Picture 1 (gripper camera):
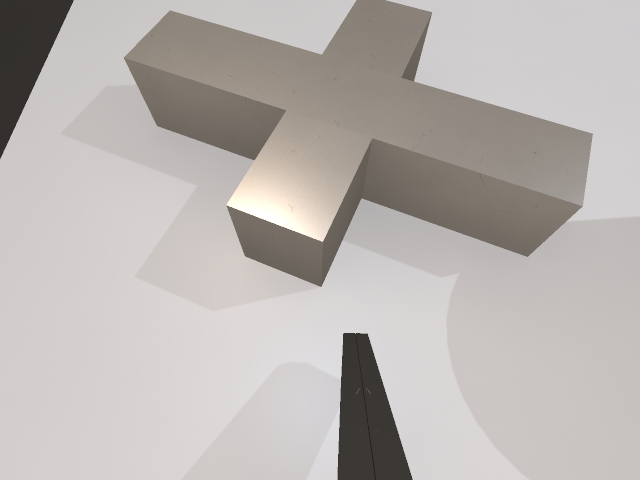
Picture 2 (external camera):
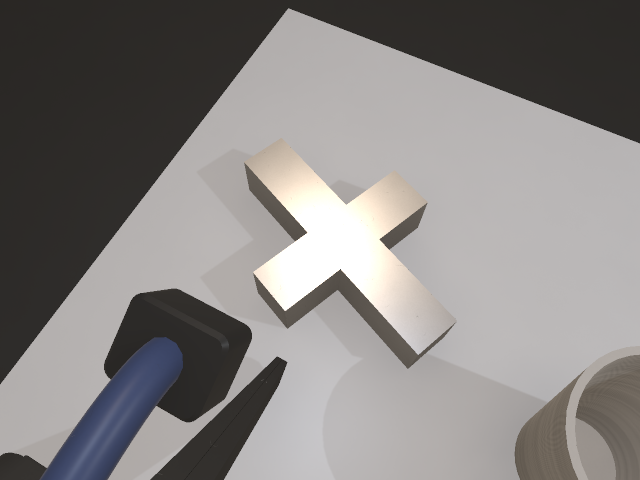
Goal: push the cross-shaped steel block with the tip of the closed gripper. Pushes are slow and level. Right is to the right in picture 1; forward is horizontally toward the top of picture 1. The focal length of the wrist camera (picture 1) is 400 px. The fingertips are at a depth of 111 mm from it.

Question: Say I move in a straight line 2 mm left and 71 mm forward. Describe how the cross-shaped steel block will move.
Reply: It slides, and turns clockwise by about 10° (seen from above).
